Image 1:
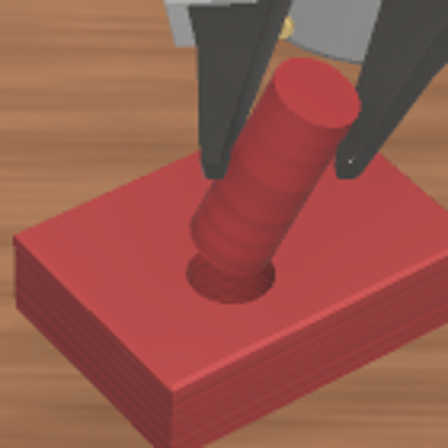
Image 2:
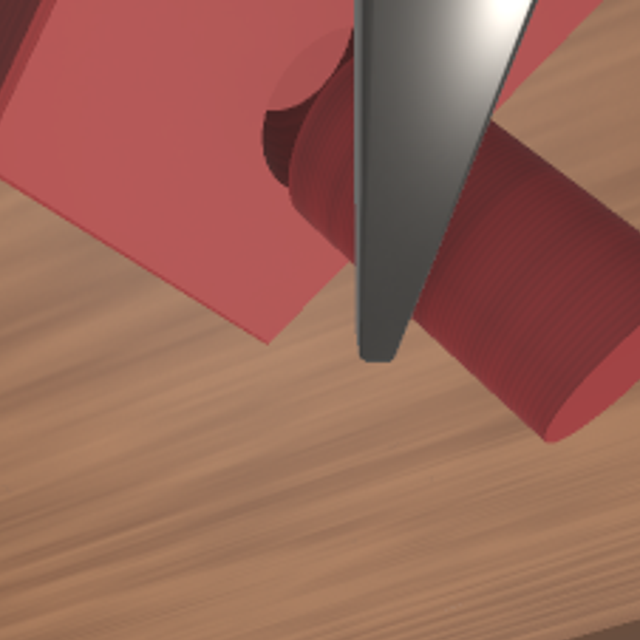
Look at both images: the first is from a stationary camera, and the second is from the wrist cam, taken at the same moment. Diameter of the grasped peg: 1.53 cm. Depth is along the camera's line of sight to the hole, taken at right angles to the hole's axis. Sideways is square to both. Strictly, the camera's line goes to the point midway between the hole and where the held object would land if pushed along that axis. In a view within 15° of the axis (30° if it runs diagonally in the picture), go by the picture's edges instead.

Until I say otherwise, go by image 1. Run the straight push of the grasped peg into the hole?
No. Swing the grasped peg's tail end 20° left and 4° away from the camera, pivoting on its leading end. Shift the grasped peg 1.6 mm towards the camera. Then guide it straight in.
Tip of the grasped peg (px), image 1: x=230, y=239
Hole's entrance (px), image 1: x=230, y=273
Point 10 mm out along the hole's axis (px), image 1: x=232, y=230
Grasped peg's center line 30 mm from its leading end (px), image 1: x=299, y=123
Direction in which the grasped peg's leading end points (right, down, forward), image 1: [-0.38, 0.54, 0.75]
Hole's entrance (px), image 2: x=331, y=117
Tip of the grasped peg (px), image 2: x=348, y=140
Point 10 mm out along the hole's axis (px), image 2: x=360, y=177
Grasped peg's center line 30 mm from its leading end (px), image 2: x=559, y=317
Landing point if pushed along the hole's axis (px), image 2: x=329, y=102
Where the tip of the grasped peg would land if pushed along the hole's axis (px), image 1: x=229, y=267
